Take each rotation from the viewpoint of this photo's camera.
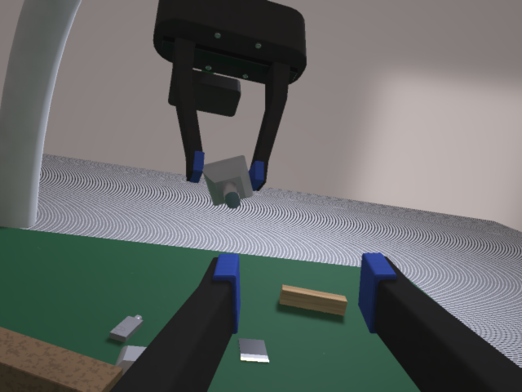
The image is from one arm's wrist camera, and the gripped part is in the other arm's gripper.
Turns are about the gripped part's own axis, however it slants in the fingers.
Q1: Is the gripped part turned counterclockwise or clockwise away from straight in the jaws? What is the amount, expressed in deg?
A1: counterclockwise, 26°
